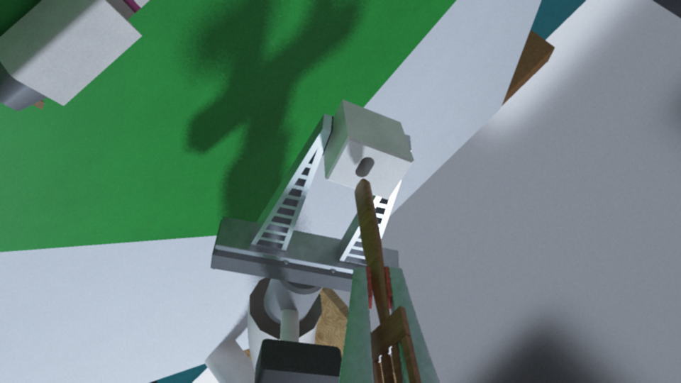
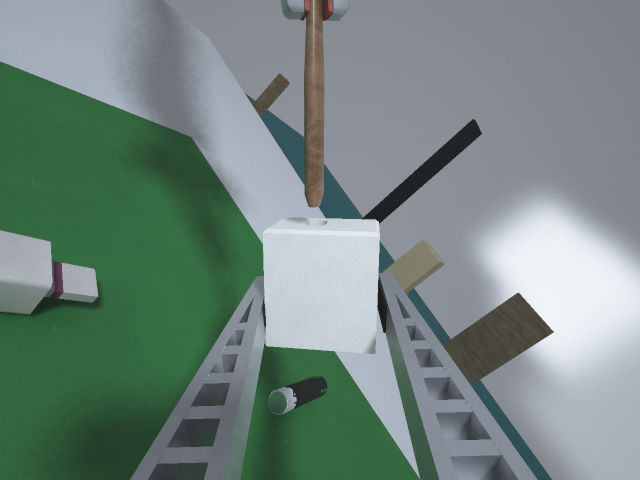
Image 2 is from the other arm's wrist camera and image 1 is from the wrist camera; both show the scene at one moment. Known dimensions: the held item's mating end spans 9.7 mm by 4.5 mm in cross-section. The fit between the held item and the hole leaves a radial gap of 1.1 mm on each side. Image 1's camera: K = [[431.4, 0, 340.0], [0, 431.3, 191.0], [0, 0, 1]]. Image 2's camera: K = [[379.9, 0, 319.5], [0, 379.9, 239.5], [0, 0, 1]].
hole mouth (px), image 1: [364, 167]
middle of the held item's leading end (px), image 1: [361, 183]
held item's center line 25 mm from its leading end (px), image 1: [367, 219]
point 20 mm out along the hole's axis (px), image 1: [369, 193]
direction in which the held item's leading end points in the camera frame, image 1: [-0.06, -0.62, 0.79]
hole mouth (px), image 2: [316, 223]
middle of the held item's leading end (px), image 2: [314, 206]
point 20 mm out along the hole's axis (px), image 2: [316, 160]
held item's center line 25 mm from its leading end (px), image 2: [314, 122]
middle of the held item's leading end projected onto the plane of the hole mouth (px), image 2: [314, 225]
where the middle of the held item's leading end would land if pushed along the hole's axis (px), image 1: [360, 175]
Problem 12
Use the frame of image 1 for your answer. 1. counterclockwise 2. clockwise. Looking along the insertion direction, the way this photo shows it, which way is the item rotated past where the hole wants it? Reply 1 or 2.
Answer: 2
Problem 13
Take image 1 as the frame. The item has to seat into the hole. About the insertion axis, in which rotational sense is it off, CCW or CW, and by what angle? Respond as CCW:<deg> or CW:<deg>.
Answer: CW:7
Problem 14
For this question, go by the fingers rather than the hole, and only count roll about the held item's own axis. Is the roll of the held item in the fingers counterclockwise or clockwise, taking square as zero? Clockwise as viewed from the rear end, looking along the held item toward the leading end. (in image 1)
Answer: clockwise
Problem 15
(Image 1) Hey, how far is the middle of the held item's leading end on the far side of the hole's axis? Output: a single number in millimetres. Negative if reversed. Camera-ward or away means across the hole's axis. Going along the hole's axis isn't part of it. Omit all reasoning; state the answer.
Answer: 4.1
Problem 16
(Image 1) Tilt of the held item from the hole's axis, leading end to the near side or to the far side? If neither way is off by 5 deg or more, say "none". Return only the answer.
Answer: none
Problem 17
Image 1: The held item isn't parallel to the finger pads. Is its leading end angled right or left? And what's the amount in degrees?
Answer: 4 deg left
